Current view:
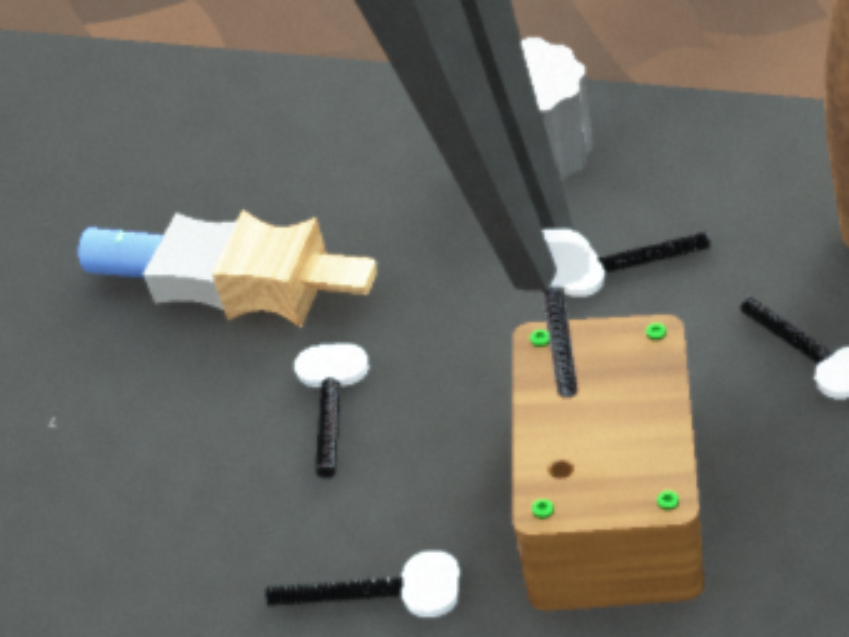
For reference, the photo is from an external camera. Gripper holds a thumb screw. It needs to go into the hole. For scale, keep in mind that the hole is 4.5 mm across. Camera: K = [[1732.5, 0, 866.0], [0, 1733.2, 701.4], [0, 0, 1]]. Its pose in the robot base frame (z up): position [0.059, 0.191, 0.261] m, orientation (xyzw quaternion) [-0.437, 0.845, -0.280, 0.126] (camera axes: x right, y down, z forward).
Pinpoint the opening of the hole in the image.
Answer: [560, 469]
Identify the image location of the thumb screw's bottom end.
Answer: [567, 391]
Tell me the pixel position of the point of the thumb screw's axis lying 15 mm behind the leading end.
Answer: [558, 329]
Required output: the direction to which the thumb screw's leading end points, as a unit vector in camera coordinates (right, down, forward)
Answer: [-0.03, 0.58, 0.81]
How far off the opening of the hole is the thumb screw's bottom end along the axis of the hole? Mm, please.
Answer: 12.6 mm
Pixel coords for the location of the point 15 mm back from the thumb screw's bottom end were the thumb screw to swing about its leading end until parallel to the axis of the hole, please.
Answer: [558, 329]
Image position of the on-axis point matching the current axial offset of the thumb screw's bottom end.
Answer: [553, 420]
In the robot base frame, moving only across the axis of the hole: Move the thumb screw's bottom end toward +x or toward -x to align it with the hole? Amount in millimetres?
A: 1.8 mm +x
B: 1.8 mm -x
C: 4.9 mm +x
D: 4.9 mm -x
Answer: D
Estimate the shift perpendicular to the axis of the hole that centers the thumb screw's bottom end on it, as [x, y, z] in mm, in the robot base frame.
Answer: [-4.9, 5.9, 0.0]
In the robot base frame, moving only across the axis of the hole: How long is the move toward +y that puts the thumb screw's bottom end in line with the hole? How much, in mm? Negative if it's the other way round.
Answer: 5.9
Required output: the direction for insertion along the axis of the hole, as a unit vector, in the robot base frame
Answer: [0.00, 0.00, -1.00]
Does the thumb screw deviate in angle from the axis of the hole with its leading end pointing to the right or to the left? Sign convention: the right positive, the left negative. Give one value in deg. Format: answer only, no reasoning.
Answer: 0
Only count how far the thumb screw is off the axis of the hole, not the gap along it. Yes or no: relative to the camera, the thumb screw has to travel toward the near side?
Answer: Yes
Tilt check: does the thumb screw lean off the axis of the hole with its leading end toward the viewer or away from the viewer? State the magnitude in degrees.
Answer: 0°
